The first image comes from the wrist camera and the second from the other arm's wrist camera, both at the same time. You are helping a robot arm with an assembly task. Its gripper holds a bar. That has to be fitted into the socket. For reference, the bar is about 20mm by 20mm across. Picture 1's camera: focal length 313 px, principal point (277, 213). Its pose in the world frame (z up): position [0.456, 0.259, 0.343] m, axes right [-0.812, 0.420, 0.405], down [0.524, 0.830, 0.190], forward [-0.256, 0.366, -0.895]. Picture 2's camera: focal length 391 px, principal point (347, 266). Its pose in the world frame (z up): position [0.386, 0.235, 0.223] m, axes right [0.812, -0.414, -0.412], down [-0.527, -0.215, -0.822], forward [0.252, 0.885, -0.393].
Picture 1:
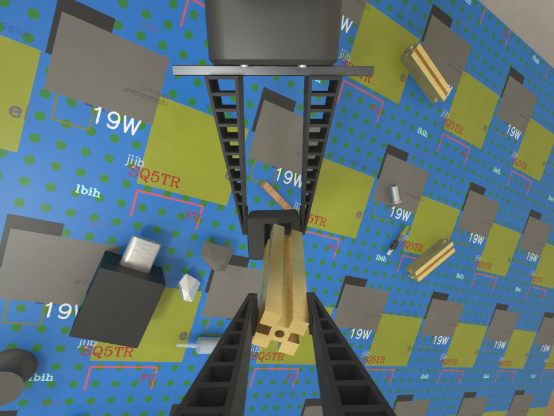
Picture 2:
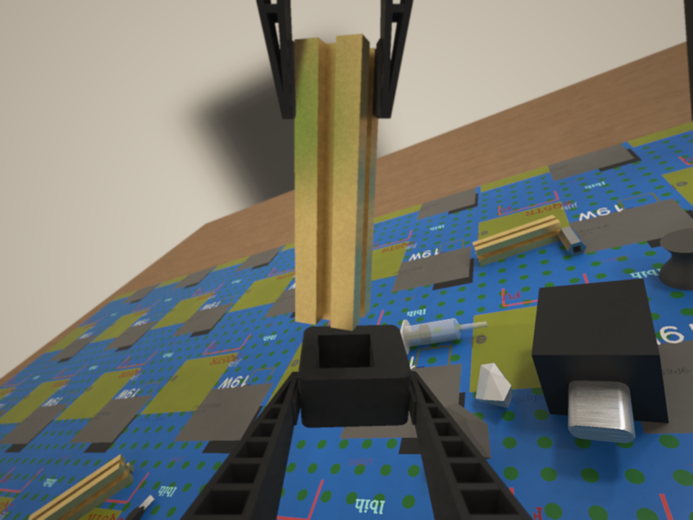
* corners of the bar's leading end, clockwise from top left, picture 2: (295, 321), (319, 303), (369, 310), (352, 330)
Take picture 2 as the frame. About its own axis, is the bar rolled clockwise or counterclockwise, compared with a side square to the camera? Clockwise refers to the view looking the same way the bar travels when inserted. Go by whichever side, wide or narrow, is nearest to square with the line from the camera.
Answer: clockwise
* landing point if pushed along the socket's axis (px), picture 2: (335, 355)
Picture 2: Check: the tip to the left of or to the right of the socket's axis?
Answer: left
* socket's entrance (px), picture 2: (344, 350)
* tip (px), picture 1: (283, 240)
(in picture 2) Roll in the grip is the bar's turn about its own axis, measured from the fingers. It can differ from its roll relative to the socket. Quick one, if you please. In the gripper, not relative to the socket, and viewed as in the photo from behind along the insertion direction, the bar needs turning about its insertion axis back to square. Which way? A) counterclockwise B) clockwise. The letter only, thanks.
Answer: A
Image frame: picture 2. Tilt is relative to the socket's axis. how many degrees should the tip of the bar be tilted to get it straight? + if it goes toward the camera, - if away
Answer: -9°
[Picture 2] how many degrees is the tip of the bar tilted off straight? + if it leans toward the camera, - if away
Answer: +9°
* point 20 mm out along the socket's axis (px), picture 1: (278, 246)
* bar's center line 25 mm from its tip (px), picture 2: (335, 244)
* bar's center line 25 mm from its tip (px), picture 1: (282, 260)
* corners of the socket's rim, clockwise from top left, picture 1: (263, 223), (291, 223), (292, 249), (264, 250)
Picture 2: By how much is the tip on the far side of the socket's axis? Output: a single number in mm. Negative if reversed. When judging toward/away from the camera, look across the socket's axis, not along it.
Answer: -3.1
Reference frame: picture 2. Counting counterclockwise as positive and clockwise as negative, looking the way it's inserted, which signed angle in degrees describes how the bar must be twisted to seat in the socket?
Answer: 21°
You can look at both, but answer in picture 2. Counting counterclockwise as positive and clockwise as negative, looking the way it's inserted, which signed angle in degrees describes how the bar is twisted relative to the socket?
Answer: -21°
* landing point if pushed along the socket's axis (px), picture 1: (282, 232)
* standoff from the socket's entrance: 16.6 mm
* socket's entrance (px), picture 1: (278, 237)
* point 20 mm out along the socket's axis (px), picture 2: (344, 302)
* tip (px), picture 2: (334, 315)
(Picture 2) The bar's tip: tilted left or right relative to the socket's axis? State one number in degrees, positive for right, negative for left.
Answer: -2
